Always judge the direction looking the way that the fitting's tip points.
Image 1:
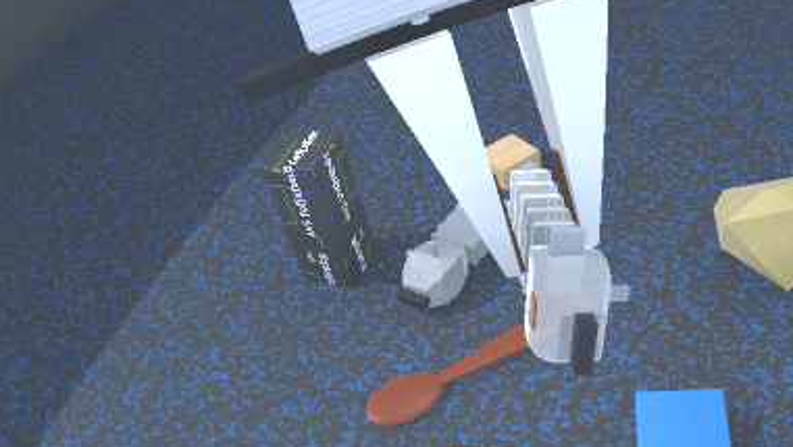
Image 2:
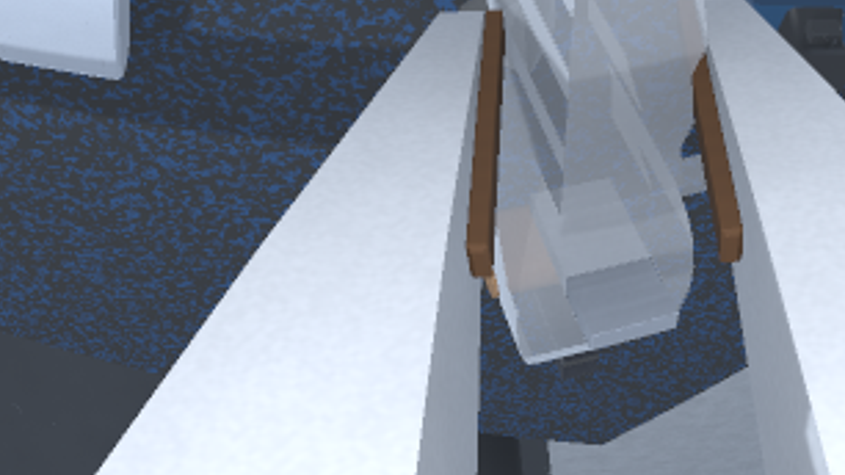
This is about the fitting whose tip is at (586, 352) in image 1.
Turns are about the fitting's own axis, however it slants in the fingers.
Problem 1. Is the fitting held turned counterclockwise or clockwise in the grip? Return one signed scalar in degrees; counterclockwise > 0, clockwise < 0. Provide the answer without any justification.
17.5
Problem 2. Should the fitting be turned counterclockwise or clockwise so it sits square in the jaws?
Clockwise
